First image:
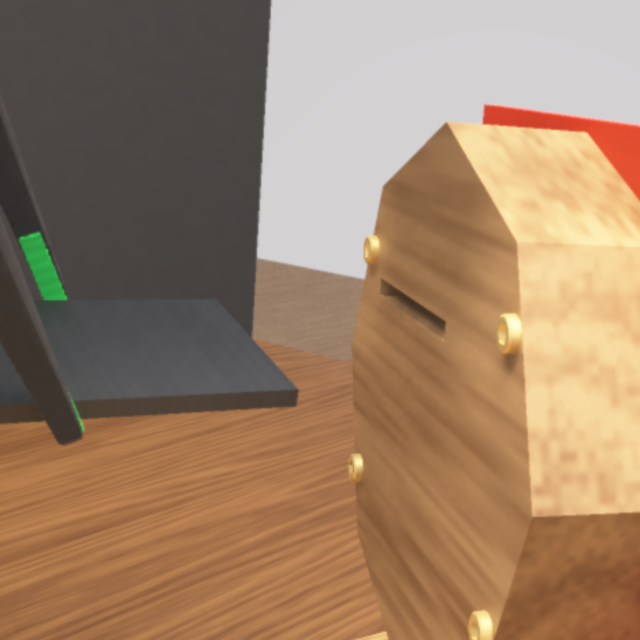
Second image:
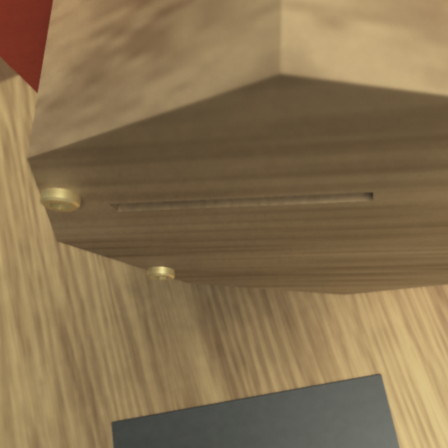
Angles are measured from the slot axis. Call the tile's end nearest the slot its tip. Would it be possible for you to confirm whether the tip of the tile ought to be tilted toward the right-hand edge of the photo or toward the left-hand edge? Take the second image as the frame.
It ought to be tilted toward the right-hand edge.
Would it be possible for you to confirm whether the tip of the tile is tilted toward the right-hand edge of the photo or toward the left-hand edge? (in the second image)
It is tilted toward the left-hand edge.
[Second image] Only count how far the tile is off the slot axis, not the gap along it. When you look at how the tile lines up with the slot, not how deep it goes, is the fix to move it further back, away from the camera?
No
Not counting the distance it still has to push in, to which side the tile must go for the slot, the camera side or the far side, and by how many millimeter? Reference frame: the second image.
To the camera side, 9 mm.
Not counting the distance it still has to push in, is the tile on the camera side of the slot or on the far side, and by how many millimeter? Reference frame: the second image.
On the far side, 9 mm.
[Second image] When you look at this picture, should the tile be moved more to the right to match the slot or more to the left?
left
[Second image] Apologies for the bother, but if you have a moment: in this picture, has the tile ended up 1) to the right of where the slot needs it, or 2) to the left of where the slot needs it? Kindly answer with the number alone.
1
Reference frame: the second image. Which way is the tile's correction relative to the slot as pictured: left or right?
Left
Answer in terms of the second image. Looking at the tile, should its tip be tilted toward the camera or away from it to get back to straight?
toward
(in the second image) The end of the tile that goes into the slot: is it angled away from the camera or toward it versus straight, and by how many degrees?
Away from the camera, 3.4°
